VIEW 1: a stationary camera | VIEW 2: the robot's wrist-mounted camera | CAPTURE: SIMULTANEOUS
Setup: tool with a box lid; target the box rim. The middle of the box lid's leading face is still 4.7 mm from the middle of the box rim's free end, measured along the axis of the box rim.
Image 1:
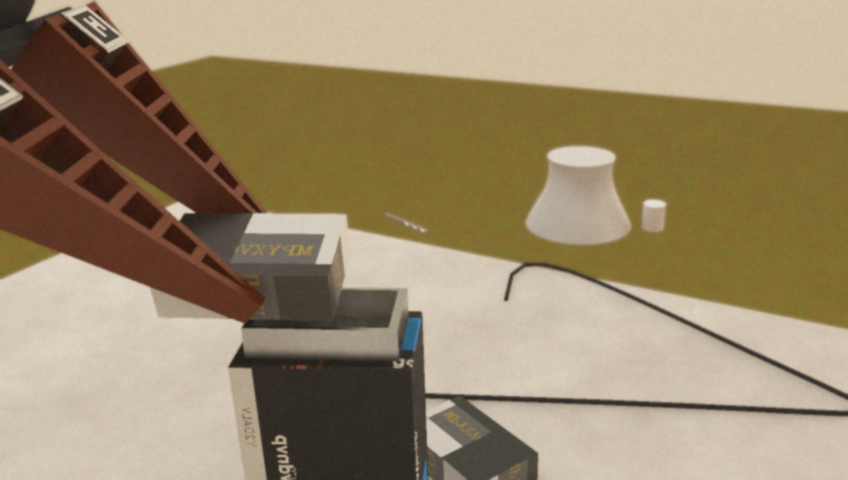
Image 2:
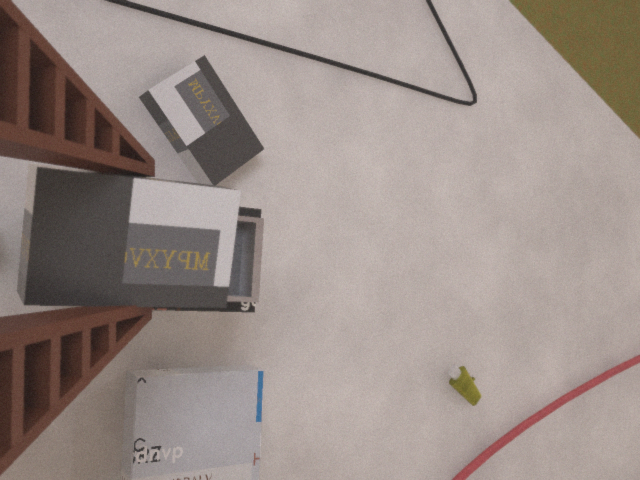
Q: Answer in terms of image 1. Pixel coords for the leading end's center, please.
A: (259, 285)
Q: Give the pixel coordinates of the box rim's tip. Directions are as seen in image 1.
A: (327, 307)
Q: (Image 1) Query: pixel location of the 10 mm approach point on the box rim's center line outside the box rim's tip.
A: (325, 277)
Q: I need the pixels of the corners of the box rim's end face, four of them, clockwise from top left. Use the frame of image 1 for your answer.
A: (266, 286), (407, 288), (397, 331), (240, 328)
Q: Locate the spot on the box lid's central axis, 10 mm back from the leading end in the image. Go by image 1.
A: (254, 258)
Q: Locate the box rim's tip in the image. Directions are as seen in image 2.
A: (193, 255)
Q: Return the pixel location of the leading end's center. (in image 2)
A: (124, 234)
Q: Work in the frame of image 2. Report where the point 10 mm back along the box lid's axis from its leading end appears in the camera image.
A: (134, 240)
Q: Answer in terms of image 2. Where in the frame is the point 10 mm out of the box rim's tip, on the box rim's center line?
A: (205, 255)
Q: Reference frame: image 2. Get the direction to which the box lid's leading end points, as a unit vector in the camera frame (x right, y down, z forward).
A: [-0.51, -0.15, 0.85]
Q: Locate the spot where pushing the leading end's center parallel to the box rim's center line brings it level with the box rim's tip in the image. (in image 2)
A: (120, 235)
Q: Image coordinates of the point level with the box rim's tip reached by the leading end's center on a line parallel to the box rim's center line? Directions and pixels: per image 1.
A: (260, 299)
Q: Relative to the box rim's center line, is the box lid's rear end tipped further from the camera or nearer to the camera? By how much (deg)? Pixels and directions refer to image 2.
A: 0°
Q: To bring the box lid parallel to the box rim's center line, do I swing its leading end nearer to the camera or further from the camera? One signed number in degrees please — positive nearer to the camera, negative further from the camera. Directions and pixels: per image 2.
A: 0
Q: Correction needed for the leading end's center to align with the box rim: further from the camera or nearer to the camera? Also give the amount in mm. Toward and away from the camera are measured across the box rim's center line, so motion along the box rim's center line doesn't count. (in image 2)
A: 21 mm further
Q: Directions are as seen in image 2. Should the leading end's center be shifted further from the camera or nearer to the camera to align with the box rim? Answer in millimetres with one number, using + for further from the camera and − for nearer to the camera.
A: 21
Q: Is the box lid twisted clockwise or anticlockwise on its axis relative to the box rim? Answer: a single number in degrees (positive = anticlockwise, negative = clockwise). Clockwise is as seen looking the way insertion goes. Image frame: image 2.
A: 1
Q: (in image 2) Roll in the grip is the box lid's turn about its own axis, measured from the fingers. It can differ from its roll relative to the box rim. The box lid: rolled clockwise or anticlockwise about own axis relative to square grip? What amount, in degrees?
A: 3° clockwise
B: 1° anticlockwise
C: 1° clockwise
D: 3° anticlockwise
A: A
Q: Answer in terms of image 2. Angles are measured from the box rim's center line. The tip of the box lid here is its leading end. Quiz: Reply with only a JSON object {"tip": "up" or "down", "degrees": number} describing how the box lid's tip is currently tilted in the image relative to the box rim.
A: {"tip": "up", "degrees": 10}
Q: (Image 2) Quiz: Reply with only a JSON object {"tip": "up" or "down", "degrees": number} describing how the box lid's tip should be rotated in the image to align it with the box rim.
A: {"tip": "down", "degrees": 10}
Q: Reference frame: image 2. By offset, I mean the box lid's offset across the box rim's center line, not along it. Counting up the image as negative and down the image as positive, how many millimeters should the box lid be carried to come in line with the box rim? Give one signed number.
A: +7 mm
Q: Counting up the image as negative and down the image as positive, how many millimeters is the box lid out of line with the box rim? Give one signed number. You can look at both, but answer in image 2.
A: -7 mm
